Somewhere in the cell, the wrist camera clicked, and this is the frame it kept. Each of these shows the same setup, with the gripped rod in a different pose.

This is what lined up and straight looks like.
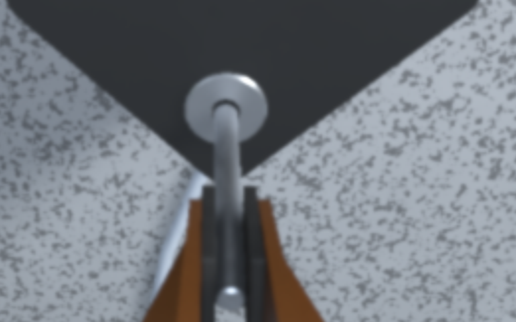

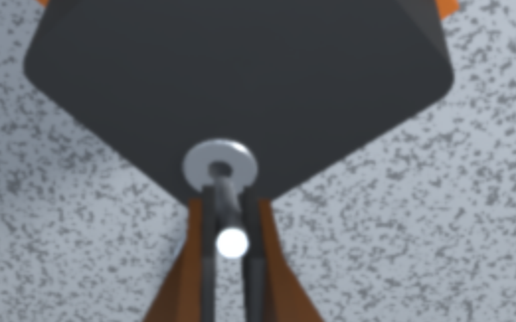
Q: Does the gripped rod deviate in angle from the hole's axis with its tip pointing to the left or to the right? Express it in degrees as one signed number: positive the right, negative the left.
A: -2

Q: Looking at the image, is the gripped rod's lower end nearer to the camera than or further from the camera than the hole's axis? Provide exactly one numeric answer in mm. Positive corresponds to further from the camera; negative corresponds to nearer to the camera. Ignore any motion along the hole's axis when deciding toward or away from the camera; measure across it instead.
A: -4.2

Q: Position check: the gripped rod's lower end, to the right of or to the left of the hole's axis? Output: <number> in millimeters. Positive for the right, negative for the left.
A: +0.9
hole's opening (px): [219, 170]
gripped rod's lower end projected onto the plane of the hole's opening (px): [225, 156]
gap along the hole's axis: 10.0 mm
